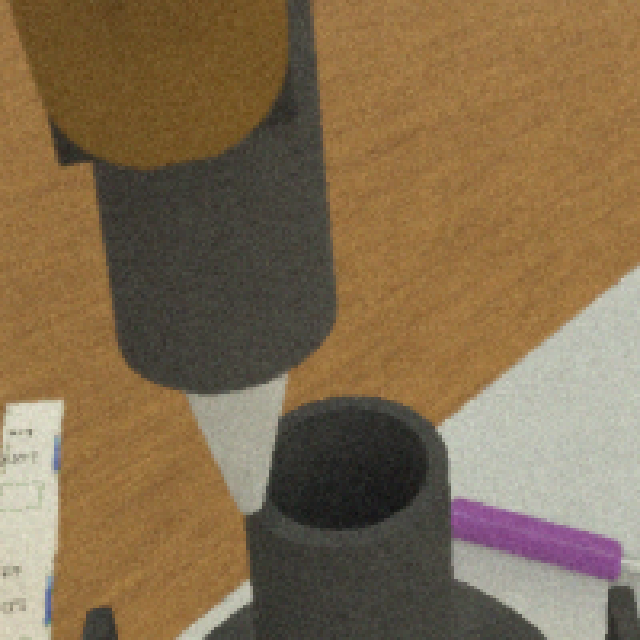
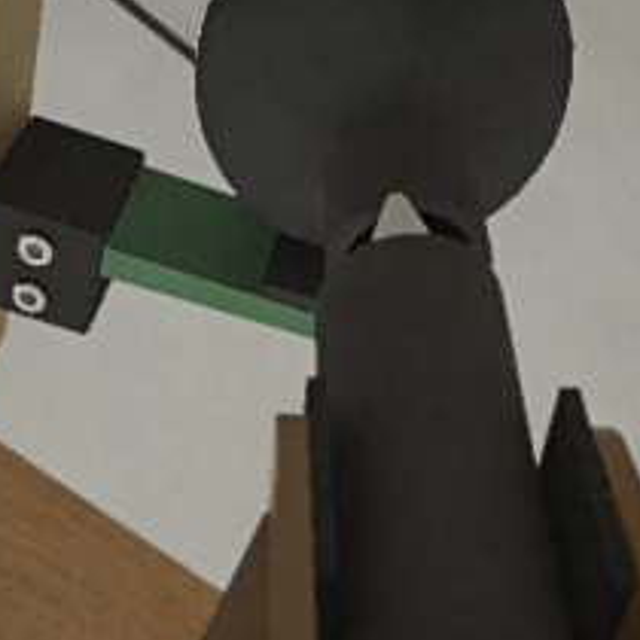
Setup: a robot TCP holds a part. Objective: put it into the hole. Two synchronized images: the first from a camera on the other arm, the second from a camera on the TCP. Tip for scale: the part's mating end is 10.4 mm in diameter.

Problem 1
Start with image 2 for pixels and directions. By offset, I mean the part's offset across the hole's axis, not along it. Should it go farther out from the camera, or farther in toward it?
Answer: Farther out from the camera, 8.6 mm.
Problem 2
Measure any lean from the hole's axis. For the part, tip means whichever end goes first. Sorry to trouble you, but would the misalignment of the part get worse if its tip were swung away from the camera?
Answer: Yes
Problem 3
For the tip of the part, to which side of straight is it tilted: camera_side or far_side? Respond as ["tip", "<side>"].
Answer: ["tip", "far_side"]
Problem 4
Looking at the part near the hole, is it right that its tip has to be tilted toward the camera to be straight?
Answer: Yes
